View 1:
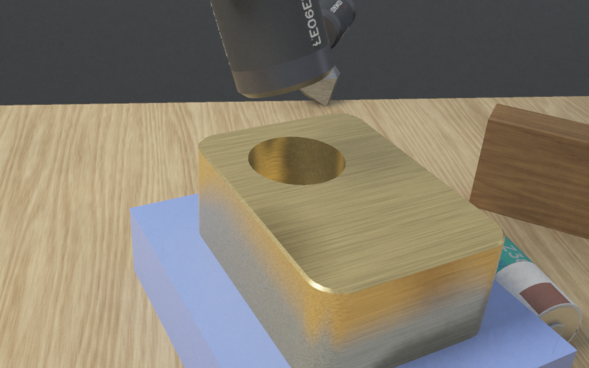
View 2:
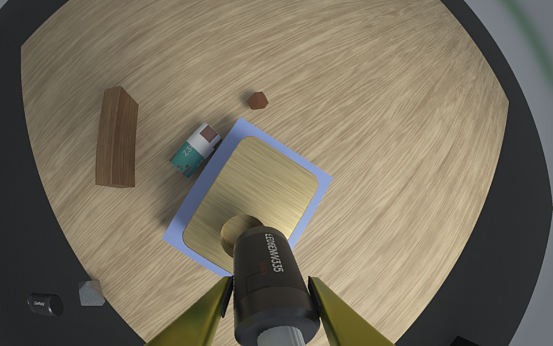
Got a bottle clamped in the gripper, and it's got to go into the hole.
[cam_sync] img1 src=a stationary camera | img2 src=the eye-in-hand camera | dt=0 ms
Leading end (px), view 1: (287, 83)
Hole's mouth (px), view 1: (296, 159)
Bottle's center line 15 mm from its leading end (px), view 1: (274, 35)
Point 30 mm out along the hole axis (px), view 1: (303, 77)
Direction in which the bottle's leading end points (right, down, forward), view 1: [0.26, 0.91, 0.33]
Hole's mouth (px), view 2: (244, 238)
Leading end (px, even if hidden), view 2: (261, 248)
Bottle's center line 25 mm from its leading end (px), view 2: (266, 277)
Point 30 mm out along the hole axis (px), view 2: (245, 247)
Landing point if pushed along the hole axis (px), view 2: (256, 239)
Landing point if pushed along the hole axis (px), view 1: (282, 169)

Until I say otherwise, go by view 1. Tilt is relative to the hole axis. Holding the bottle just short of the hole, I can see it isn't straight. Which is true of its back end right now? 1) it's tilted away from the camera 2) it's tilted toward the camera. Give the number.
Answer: 1

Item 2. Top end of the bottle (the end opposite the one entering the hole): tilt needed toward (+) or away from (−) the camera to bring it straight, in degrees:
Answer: 11°

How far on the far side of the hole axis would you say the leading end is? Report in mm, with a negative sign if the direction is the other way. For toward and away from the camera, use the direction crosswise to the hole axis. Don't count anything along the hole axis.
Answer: -7.3

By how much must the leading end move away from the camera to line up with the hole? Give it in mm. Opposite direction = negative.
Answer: 7.3

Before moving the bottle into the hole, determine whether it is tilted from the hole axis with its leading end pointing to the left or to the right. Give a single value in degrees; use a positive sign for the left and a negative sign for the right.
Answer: -19

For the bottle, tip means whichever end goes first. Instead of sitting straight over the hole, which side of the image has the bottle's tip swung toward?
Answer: Right

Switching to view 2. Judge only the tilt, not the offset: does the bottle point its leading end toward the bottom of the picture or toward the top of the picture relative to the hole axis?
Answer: Up

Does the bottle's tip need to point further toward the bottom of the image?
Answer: Yes
